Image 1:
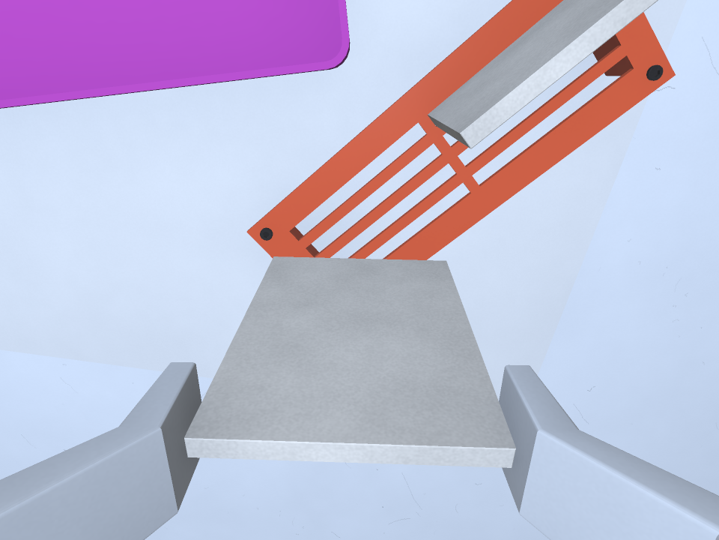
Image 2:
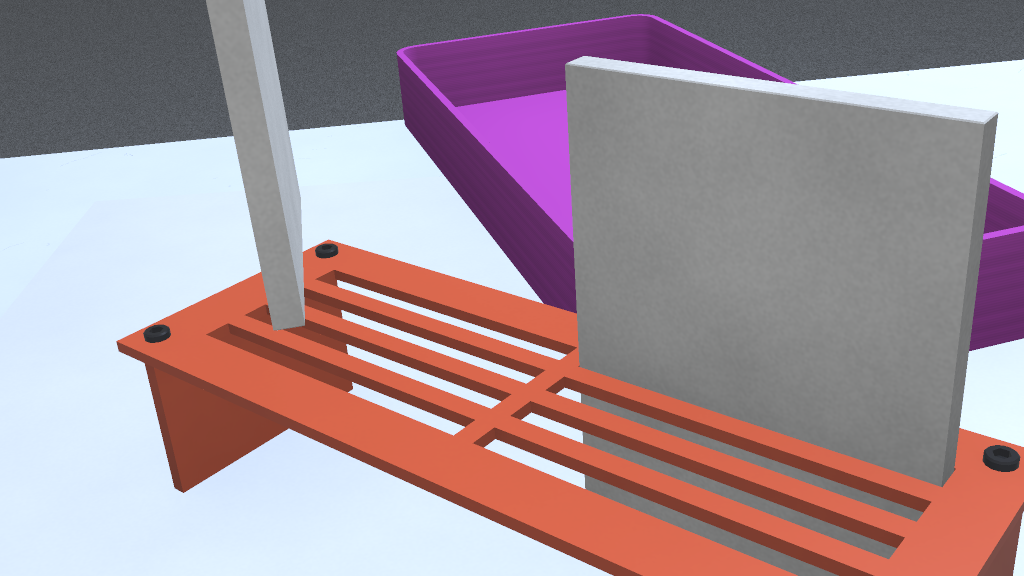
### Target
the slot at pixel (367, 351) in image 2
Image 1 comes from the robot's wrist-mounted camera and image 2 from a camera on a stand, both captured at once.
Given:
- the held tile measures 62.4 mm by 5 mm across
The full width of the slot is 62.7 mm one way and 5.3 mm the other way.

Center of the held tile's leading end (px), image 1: [359, 264]
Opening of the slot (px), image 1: [386, 221]
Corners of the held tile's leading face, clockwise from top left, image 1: [273, 256], [446, 260], [445, 273], [274, 268]
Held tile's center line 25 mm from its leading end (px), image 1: [357, 297]
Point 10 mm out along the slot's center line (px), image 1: [388, 229]
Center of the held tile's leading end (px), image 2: [289, 255]
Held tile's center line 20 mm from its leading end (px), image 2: [268, 150]
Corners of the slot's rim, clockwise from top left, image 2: [244, 315], [265, 304], [511, 394], [491, 408]
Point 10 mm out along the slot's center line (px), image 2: [360, 302]
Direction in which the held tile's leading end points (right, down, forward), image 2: [0.10, 0.91, 0.41]
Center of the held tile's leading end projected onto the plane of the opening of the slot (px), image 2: [302, 334]
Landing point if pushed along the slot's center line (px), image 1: [359, 248]
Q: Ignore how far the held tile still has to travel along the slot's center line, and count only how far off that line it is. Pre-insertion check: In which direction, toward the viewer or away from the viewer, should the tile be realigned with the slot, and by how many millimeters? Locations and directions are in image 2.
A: Toward the viewer, 10.6 mm
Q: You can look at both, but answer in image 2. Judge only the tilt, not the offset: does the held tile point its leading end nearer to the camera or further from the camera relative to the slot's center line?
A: Nearer
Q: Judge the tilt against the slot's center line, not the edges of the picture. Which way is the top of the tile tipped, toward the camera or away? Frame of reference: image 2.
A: away
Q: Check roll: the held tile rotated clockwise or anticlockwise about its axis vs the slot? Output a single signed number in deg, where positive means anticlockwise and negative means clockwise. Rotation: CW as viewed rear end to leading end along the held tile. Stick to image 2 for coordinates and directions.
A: -41
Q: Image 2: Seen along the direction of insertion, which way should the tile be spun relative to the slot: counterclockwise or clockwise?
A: It should be spun counterclockwise.
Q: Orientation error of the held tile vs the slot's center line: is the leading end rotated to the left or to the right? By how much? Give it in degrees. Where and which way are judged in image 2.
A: 1 deg right
